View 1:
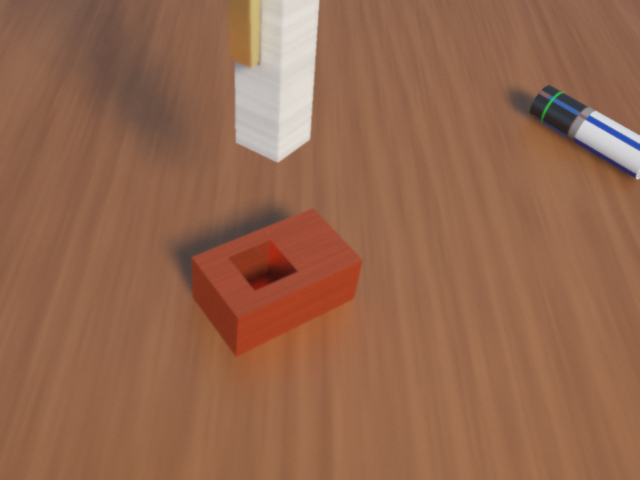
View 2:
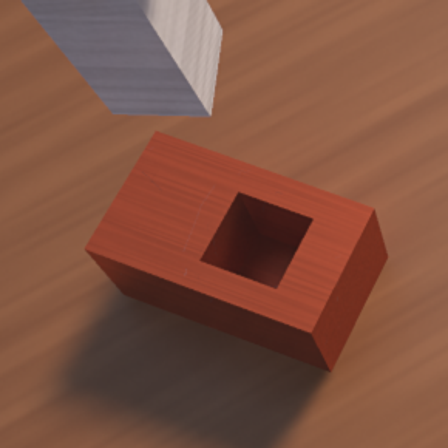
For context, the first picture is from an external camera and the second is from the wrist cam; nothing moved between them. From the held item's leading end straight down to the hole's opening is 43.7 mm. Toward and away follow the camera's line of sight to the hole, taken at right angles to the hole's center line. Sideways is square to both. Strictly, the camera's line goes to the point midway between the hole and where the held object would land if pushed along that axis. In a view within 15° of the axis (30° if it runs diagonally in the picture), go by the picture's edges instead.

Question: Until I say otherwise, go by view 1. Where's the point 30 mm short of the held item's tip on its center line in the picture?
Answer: (276, 20)

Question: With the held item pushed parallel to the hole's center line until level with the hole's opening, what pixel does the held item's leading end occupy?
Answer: (262, 264)

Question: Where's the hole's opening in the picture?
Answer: (262, 264)

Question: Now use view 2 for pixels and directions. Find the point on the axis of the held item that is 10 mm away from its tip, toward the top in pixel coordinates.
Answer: (135, 22)

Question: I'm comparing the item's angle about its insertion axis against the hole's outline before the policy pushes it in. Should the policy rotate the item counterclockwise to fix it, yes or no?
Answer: No.

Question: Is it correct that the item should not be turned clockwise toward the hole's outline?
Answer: No

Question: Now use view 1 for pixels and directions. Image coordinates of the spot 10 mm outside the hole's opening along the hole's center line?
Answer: (265, 239)

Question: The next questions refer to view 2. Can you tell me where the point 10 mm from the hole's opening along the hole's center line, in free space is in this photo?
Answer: (240, 208)

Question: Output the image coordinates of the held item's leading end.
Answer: (168, 71)

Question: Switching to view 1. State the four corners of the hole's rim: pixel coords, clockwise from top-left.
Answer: (227, 257), (270, 239), (298, 271), (254, 291)

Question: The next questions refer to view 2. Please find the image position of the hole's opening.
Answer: (257, 239)

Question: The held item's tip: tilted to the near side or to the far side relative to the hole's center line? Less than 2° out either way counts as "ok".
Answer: far side

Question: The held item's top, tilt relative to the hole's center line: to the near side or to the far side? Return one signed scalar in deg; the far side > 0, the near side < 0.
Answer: -2.9

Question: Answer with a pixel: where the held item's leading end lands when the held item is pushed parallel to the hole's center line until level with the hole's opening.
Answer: (256, 240)

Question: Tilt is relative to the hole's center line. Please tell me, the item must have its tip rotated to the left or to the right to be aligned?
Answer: To the left.

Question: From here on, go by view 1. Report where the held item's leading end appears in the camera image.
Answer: (273, 140)

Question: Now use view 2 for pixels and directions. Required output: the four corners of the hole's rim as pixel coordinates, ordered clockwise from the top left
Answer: (238, 191), (313, 218), (276, 289), (199, 260)

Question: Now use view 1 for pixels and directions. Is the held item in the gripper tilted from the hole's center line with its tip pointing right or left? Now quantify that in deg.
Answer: right, 2.7°

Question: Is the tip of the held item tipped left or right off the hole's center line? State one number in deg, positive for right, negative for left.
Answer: 2.7
